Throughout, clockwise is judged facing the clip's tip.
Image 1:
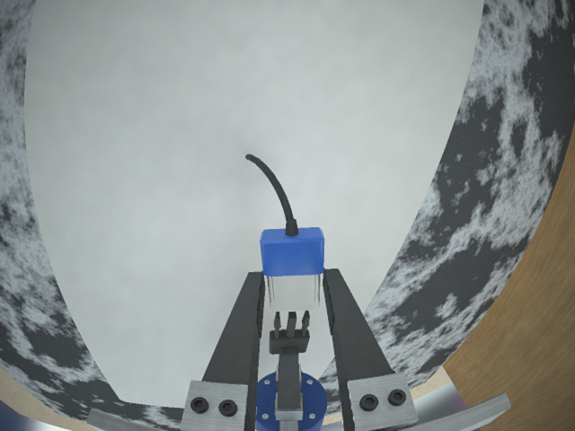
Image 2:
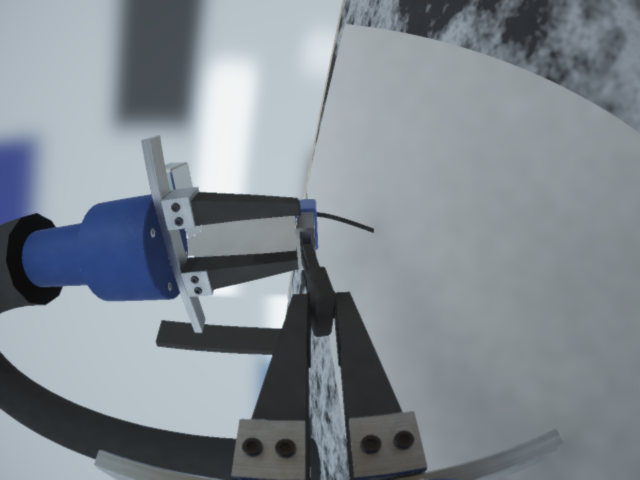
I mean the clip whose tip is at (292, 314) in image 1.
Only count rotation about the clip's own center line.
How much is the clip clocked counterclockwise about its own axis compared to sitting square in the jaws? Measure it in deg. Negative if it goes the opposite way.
6

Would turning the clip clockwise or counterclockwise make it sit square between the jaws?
clockwise

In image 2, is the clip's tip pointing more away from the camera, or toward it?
away
